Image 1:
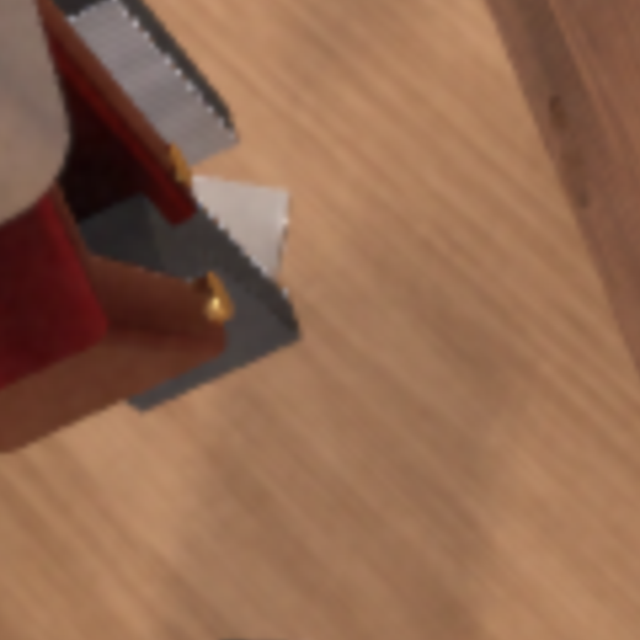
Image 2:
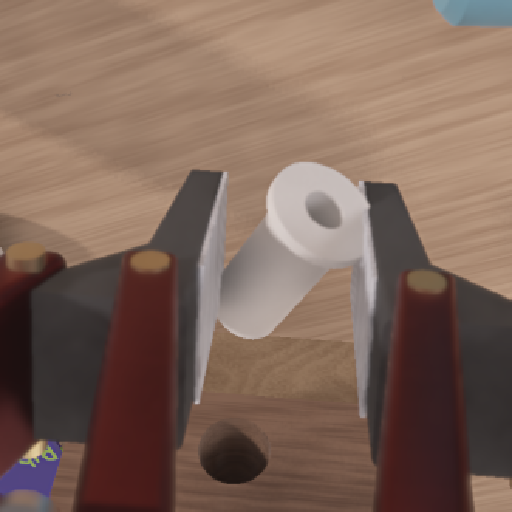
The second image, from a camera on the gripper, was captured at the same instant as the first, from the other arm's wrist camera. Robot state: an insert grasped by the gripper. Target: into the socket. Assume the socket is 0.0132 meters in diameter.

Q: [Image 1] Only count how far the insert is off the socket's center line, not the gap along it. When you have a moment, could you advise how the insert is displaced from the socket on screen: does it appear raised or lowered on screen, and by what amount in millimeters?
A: Lowered, 1 mm
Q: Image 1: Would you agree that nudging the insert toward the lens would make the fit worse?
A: No
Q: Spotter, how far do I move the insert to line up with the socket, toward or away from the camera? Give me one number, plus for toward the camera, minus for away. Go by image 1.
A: +4 mm
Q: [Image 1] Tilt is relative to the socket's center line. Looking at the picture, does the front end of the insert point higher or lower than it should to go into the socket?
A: lower
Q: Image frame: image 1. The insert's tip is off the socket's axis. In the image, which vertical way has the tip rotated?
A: Down
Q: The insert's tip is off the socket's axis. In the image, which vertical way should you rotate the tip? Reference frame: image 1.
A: Up
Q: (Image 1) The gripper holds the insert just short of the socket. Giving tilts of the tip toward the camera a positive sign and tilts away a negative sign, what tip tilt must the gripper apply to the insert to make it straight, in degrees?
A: -5°
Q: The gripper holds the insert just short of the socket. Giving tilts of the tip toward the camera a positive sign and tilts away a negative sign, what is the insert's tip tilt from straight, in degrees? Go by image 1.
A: +5°
